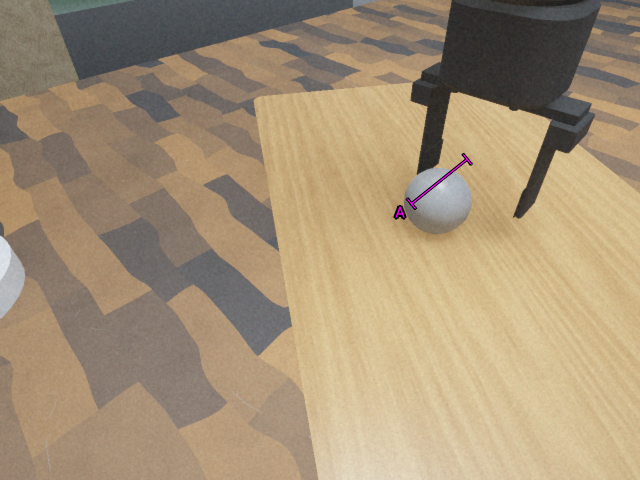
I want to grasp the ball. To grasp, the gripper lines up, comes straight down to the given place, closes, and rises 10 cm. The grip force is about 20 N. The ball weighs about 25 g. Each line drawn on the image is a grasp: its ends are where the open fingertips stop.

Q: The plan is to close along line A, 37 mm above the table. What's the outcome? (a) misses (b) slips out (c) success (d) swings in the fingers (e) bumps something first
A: b

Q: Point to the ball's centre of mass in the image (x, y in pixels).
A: (437, 201)
